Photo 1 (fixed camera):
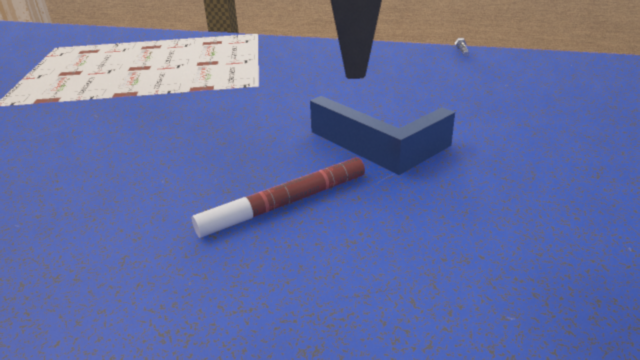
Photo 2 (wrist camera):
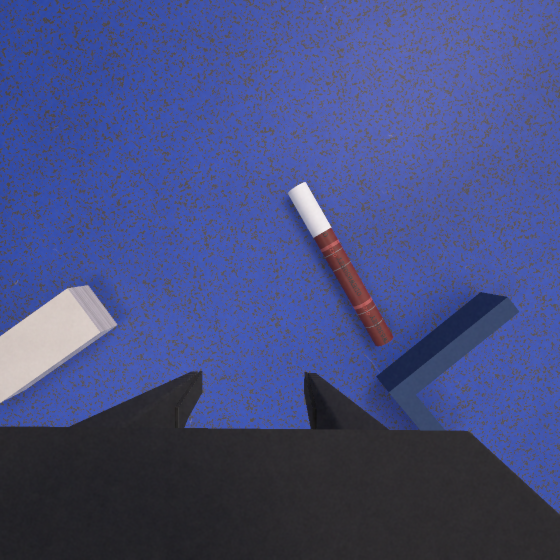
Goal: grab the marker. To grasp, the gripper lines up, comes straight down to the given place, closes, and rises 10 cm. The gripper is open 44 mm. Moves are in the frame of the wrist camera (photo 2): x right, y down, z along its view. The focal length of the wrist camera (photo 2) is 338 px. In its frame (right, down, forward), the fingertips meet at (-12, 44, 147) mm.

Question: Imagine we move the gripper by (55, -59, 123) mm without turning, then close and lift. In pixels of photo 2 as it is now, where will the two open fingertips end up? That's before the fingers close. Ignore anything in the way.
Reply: (307, 261) and (362, 261)

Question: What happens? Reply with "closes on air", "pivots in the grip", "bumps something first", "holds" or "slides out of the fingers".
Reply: holds
